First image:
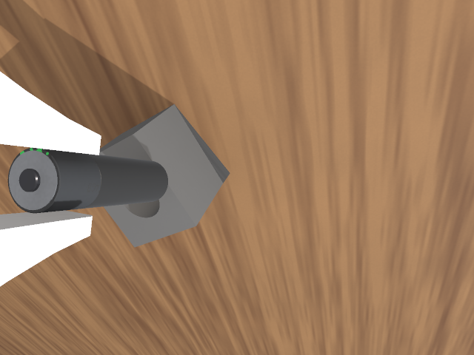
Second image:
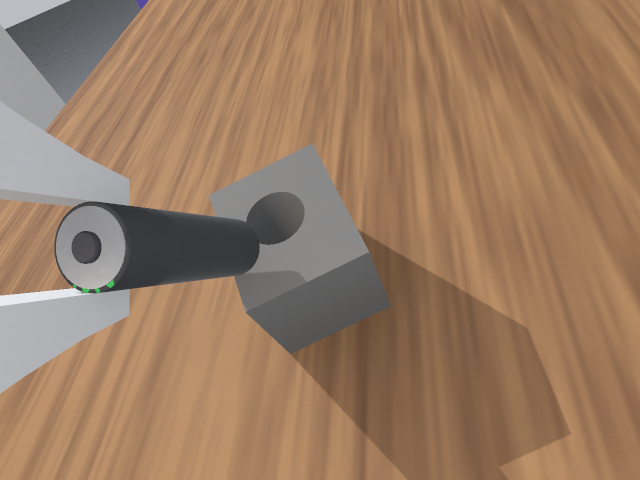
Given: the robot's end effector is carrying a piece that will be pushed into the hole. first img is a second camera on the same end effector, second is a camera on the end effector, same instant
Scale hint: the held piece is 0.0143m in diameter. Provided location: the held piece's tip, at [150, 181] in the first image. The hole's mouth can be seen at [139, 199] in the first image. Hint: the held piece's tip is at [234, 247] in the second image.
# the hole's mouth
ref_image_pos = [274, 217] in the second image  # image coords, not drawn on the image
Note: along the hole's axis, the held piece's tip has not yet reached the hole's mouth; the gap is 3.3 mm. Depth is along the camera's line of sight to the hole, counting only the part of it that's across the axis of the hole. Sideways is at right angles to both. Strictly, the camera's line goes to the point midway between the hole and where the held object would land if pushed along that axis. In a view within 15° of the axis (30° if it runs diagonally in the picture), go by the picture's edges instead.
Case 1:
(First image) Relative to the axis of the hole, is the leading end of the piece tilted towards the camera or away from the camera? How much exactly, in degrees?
Away, 21°

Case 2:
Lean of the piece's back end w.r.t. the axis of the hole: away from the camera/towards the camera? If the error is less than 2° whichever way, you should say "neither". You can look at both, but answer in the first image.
Towards

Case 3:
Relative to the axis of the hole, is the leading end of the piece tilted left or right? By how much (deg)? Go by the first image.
Right, 21°

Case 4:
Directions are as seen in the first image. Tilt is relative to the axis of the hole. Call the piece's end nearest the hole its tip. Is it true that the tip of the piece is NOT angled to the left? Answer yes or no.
yes

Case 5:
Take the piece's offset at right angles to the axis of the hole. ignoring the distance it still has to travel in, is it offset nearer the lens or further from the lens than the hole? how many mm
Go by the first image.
nearer the lens, 13 mm

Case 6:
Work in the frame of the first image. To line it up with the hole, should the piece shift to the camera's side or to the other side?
the other side

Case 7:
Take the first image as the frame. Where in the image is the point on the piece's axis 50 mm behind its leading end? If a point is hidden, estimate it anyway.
[32, 180]

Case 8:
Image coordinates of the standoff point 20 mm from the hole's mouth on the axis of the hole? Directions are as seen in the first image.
[109, 231]

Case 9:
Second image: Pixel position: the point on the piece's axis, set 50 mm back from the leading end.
[89, 247]

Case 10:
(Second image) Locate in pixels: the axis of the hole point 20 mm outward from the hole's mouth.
[244, 170]

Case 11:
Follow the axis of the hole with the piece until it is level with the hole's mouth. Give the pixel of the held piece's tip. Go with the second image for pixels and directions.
[239, 253]

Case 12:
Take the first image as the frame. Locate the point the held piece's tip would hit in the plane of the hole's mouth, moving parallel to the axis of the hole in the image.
[154, 176]

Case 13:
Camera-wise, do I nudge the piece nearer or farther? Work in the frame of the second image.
farther

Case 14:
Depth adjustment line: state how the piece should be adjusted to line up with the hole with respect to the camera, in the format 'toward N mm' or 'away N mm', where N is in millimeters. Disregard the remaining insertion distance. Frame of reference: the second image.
away 3 mm
